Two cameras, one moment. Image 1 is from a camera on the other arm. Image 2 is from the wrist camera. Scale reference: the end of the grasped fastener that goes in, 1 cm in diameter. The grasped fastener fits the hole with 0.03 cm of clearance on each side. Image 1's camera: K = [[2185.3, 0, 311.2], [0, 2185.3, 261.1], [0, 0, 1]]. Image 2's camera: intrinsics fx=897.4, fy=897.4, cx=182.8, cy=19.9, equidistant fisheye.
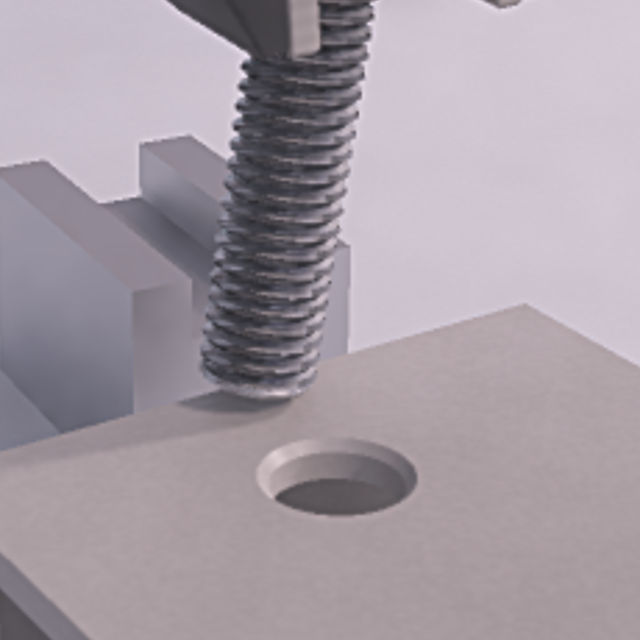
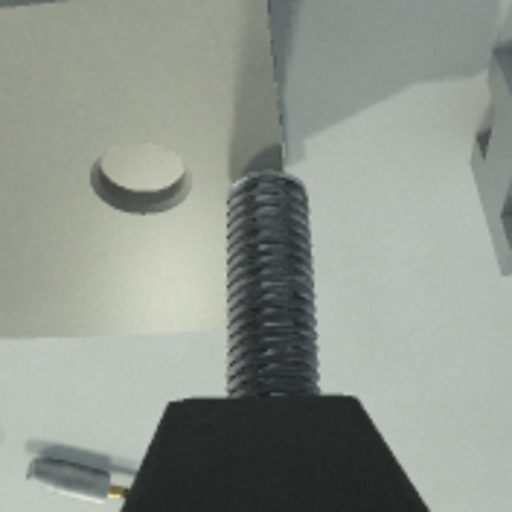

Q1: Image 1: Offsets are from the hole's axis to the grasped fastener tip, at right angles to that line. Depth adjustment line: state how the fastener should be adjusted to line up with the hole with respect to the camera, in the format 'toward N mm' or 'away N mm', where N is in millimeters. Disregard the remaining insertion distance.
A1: toward 13.5 mm

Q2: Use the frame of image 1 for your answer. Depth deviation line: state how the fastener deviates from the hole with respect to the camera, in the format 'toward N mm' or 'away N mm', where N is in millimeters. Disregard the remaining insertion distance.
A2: away 13.5 mm

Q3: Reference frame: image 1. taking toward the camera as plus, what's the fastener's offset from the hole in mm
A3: -13.5 mm

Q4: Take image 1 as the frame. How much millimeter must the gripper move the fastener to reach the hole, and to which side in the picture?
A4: 6.6 mm to the right

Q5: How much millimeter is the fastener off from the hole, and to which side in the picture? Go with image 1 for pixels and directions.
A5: 6.6 mm to the left

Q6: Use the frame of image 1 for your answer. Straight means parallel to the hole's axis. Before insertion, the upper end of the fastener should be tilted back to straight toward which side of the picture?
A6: Left

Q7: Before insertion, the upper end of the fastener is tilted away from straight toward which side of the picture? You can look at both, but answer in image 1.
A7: Right

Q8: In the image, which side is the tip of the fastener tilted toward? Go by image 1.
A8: Left

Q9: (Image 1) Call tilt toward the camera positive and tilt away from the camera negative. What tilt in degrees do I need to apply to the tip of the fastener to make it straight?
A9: -4°

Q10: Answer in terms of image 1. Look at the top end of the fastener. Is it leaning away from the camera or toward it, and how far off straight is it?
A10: Away from the camera, 4 degrees

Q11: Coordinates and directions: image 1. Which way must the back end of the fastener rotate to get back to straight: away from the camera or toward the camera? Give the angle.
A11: Toward the camera, 4°
